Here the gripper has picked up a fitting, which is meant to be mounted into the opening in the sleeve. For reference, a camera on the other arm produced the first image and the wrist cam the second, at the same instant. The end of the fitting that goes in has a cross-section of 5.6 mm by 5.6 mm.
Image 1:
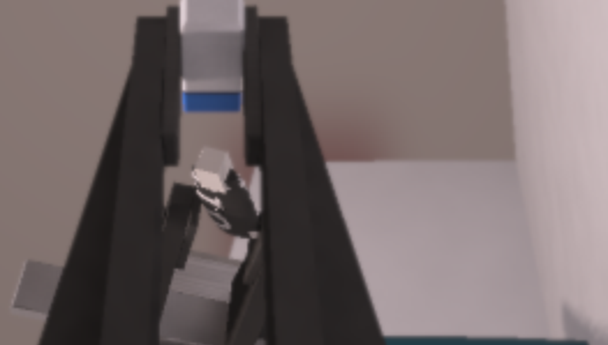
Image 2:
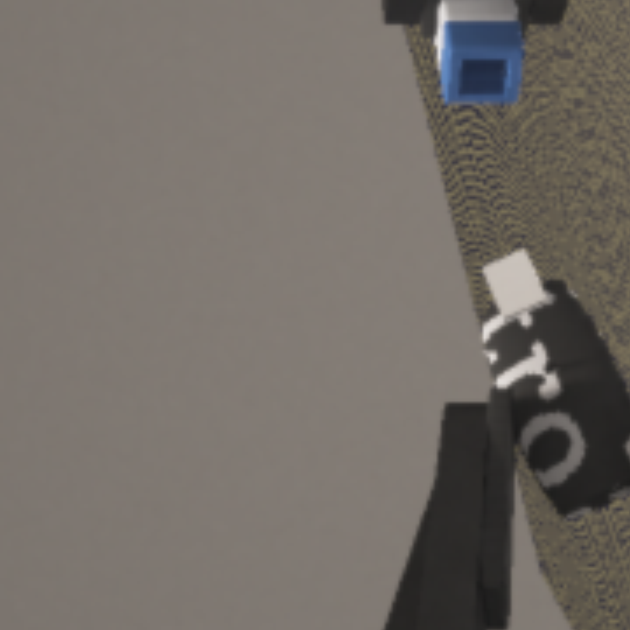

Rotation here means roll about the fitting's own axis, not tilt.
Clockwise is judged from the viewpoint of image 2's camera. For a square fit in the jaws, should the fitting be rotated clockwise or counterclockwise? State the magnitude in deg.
Clockwise, 13°
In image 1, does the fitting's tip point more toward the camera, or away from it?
Toward
